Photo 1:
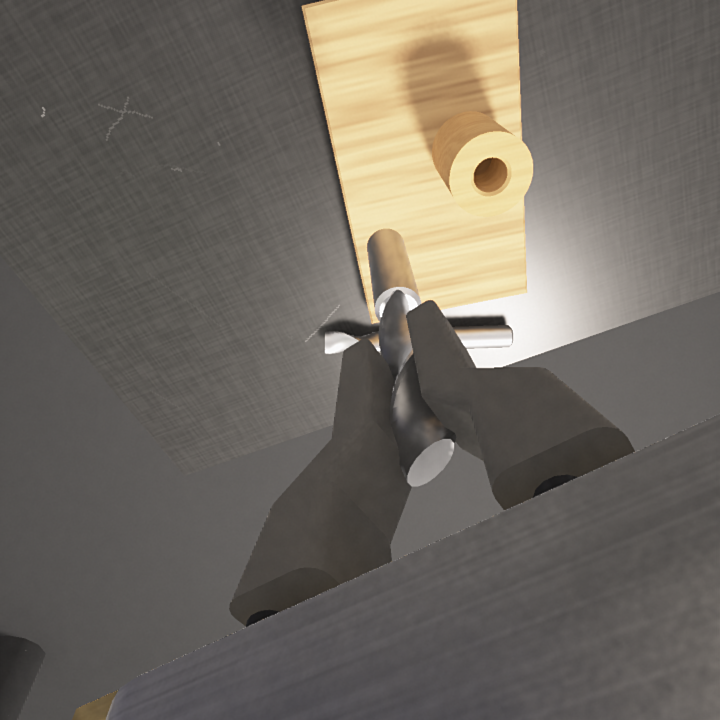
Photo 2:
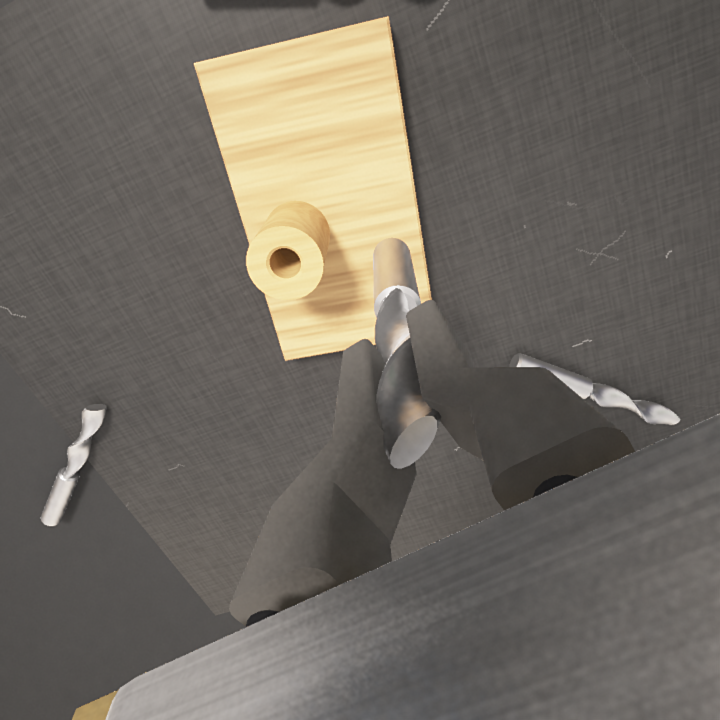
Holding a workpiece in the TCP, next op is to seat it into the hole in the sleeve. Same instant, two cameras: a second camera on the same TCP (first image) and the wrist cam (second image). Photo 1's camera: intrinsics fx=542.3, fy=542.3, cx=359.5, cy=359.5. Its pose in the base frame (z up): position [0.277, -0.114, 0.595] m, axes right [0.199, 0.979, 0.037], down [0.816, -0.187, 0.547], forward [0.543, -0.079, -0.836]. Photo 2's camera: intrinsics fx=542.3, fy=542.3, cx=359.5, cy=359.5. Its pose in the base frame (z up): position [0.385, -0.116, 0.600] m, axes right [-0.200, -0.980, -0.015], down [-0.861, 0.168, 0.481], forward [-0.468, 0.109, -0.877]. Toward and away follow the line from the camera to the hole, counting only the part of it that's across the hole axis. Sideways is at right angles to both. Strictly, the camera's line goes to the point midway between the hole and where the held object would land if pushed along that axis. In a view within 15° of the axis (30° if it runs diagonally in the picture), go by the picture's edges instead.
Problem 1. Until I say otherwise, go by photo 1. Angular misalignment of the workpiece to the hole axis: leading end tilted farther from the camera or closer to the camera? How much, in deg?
0°
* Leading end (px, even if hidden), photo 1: (385, 245)
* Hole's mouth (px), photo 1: (491, 175)
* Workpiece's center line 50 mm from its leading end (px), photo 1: (403, 333)
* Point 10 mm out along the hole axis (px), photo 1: (499, 184)
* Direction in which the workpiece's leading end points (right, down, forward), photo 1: [-0.04, -0.55, 0.84]
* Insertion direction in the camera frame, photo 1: [-0.04, -0.55, 0.84]
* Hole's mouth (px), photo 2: (284, 264)
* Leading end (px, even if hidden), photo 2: (391, 255)
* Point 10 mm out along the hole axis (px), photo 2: (280, 274)
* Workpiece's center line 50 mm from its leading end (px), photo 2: (400, 329)
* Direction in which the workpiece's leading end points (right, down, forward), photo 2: [0.02, -0.48, 0.88]
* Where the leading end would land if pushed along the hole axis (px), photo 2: (388, 229)
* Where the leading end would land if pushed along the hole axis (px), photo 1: (379, 214)

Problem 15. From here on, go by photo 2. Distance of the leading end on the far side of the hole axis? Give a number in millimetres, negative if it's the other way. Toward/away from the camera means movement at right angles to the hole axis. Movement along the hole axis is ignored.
-19

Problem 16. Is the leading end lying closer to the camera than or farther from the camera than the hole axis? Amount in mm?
Closer, 19 mm
